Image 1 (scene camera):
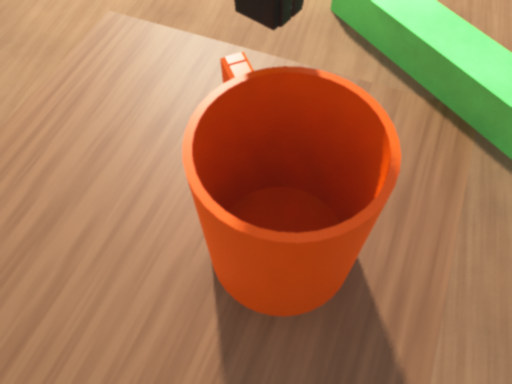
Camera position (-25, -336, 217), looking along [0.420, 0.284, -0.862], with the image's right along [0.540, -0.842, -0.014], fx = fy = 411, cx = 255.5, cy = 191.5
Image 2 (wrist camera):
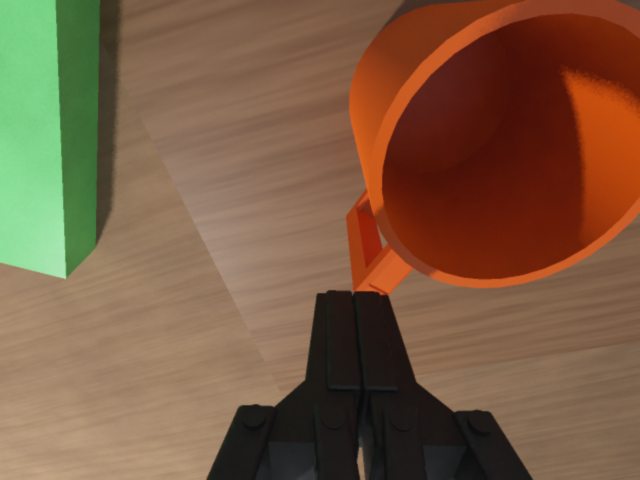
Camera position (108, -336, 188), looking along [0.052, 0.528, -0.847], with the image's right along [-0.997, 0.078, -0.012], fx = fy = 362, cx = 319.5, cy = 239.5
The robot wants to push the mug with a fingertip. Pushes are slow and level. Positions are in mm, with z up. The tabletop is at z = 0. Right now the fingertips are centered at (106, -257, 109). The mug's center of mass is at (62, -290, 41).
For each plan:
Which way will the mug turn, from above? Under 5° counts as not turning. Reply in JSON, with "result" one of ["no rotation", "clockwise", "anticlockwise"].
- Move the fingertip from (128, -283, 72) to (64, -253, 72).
{"result": "anticlockwise"}
